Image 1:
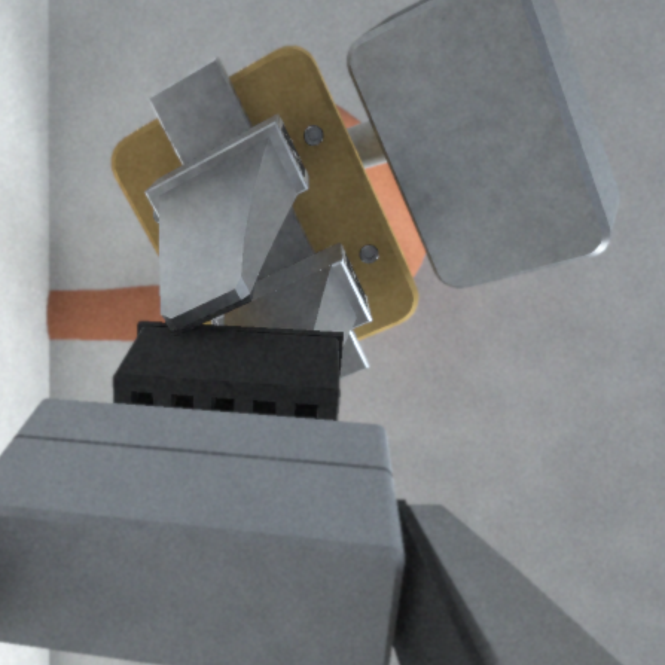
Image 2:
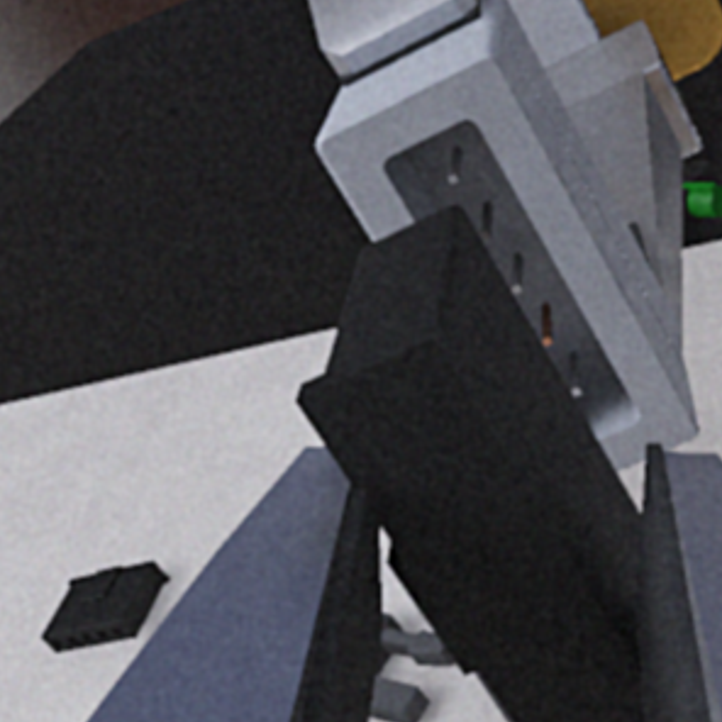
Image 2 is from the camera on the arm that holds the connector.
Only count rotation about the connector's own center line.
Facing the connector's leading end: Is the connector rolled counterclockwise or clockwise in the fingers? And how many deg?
clockwise, 28°
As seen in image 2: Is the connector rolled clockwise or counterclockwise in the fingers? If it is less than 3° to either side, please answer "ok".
counterclockwise
